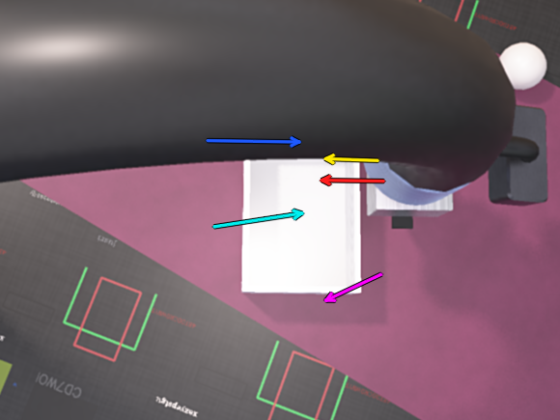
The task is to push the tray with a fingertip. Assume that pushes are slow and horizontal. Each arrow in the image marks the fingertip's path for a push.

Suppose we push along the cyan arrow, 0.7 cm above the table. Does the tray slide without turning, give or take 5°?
Yes
